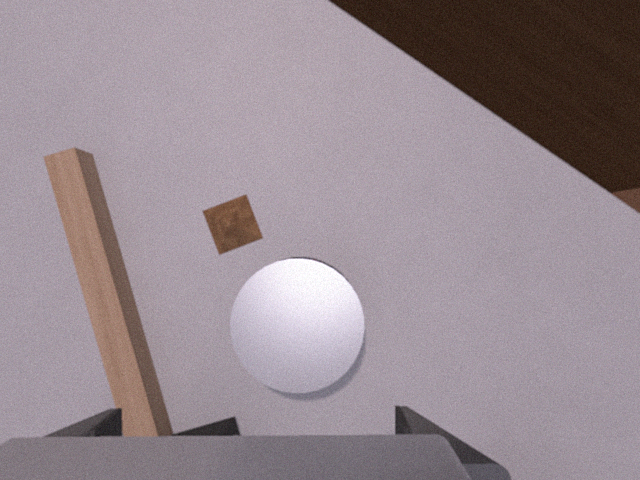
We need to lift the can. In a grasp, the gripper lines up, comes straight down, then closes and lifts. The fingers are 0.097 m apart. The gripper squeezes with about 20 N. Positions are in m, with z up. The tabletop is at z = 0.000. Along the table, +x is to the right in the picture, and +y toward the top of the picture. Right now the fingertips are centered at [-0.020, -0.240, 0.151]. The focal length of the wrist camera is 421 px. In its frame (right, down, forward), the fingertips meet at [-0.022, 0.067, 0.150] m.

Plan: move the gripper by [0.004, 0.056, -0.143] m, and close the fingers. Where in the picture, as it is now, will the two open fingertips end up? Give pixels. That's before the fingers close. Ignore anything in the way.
[227, 257] and [366, 255]

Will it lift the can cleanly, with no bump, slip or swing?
No.
